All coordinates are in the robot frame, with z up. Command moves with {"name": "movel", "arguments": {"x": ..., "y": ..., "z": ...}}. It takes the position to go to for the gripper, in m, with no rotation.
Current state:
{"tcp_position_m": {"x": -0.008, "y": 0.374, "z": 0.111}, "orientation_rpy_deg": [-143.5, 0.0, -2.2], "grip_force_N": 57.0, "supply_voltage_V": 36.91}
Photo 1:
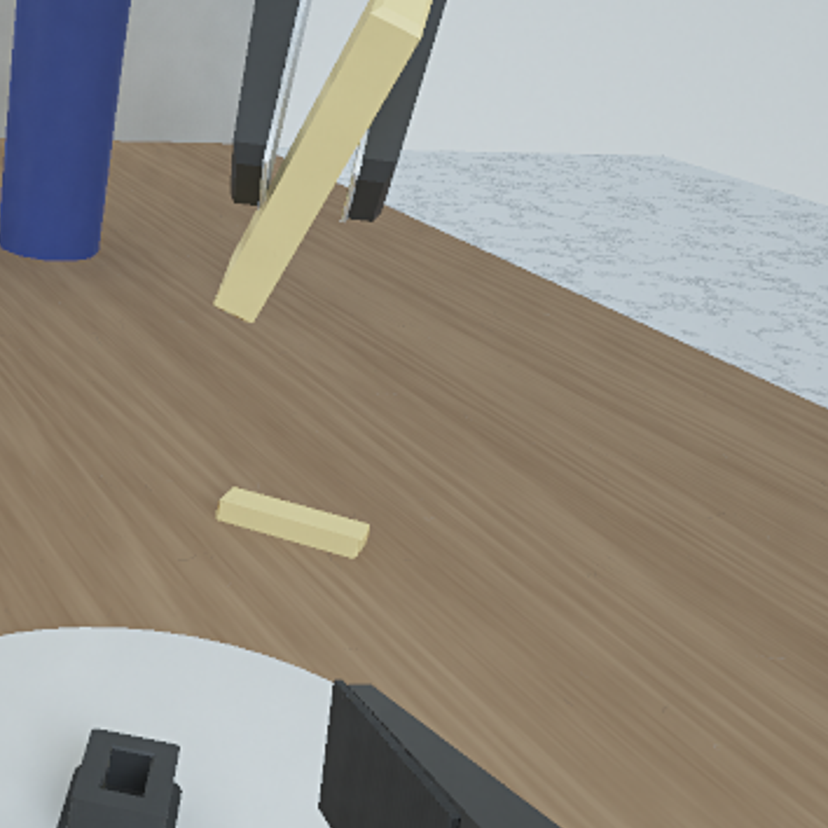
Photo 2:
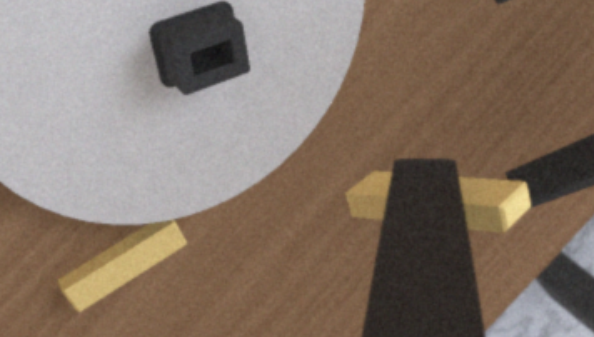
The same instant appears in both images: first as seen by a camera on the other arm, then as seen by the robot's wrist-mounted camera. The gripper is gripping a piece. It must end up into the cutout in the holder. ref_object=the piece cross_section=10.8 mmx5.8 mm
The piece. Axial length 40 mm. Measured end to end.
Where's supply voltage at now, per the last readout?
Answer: 36.91 V
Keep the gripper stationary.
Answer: {"name": "movel", "arguments": {"x": -0.008, "y": 0.374, "z": 0.111}}
